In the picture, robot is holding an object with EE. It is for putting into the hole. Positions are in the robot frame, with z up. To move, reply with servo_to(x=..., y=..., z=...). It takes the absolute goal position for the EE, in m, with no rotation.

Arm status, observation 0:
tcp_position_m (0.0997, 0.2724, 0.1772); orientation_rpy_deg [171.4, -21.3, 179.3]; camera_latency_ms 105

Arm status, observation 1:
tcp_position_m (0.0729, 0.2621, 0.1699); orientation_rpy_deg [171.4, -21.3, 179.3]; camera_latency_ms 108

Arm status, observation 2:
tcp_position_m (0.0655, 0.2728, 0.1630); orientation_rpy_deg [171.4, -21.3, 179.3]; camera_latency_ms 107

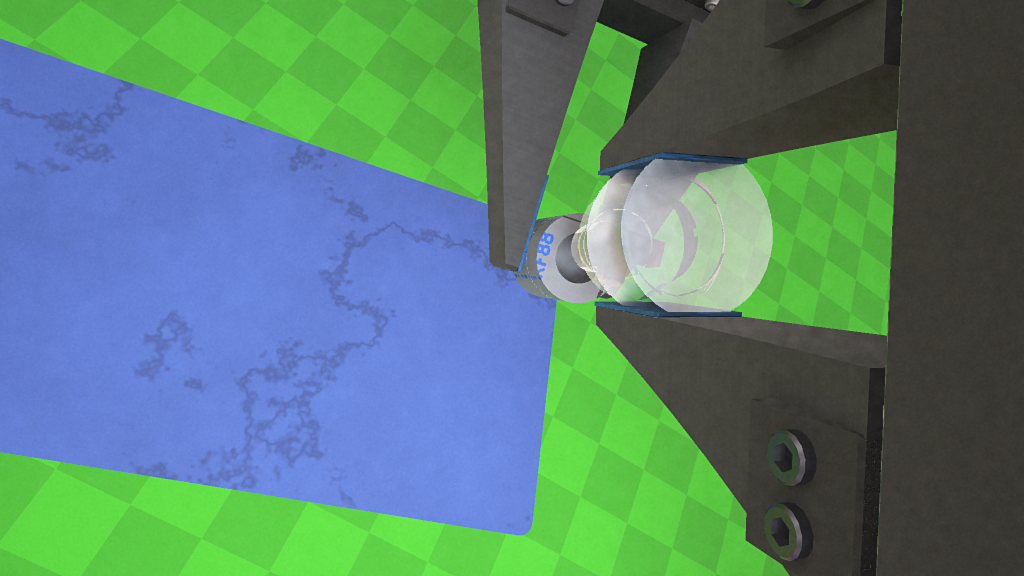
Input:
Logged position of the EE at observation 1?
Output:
(0.0729, 0.2621, 0.1699)
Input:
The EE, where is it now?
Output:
(0.0655, 0.2728, 0.1630)
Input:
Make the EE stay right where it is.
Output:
servo_to(x=0.0655, y=0.2728, z=0.1630)
